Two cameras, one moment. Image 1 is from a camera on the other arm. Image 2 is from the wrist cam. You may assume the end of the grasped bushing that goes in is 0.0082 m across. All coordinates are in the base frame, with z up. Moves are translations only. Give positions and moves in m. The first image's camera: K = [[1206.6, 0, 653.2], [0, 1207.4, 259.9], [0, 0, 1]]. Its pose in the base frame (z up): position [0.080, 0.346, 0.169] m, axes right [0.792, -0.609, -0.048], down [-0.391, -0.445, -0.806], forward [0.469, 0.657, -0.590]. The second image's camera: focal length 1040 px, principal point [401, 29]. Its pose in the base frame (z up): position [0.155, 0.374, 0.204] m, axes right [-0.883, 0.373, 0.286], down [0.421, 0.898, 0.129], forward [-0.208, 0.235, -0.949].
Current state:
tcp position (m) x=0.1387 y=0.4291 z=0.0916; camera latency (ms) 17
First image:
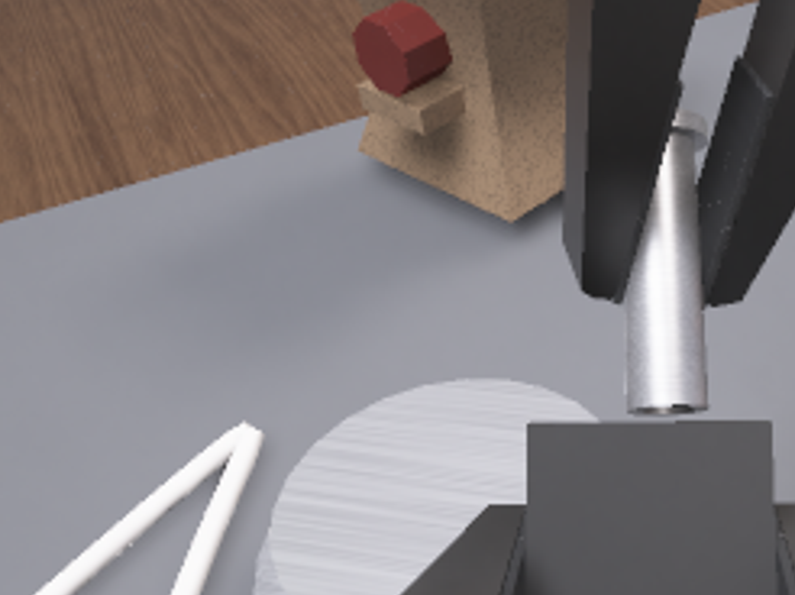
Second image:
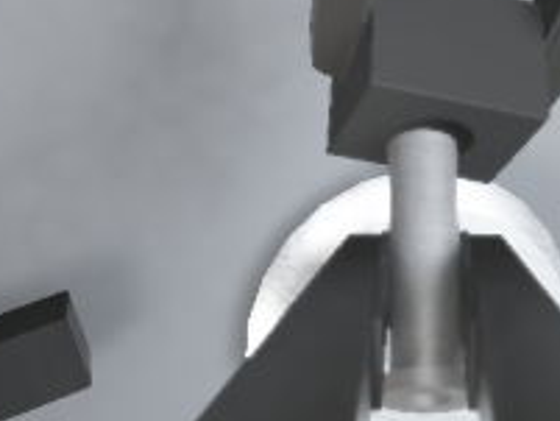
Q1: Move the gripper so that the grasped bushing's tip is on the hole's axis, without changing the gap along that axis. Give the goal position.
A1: x=0.1375 y=0.4307 z=0.0910
